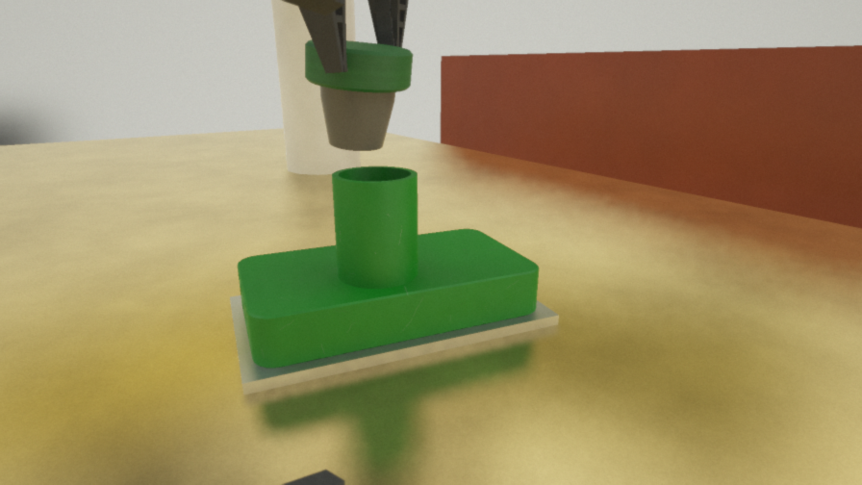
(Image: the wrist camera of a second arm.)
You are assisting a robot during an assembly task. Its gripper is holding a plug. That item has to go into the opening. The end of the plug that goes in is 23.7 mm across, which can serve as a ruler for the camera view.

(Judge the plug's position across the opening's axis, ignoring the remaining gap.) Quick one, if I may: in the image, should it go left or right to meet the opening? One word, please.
right
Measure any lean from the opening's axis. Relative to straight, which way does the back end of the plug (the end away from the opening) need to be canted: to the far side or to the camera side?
Far side
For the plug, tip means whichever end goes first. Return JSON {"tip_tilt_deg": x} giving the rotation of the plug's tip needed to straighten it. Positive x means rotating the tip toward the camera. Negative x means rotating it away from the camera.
{"tip_tilt_deg": 6}
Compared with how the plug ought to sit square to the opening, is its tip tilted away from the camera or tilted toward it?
Away from the camera
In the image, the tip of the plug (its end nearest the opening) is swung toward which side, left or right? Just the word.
left
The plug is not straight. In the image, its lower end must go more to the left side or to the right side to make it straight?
right
